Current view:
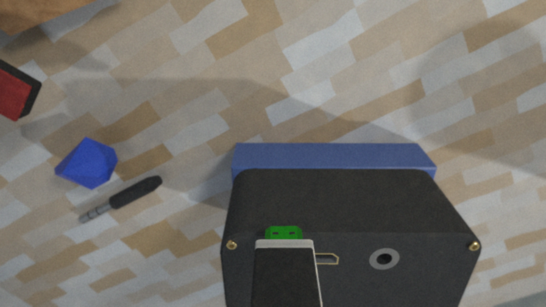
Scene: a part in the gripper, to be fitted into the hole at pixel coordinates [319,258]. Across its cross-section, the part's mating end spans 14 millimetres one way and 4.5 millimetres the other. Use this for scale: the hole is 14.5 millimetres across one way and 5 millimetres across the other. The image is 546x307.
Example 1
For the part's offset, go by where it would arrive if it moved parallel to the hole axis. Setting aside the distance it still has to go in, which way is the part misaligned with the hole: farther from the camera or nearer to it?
Nearer
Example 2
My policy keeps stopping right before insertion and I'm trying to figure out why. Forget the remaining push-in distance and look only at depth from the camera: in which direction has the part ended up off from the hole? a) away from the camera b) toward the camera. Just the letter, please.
b
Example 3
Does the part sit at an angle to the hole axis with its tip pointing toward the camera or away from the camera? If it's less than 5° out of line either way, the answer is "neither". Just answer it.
neither
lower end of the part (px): [283, 230]
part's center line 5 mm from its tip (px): [283, 239]
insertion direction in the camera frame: [0.01, -0.48, 0.87]
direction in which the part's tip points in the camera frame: [0.01, -0.45, 0.89]
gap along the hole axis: 2 mm
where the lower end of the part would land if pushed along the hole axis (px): [283, 226]
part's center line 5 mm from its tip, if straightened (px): [283, 239]
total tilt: 2.1°
